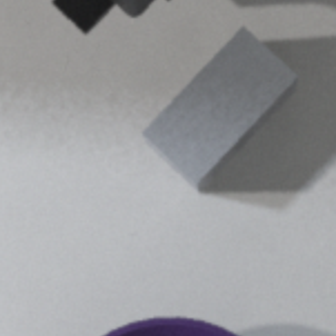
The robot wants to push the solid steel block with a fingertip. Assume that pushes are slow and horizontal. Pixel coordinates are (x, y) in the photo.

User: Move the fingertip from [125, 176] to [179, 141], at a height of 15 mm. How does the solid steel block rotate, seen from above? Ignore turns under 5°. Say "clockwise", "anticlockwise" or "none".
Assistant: none
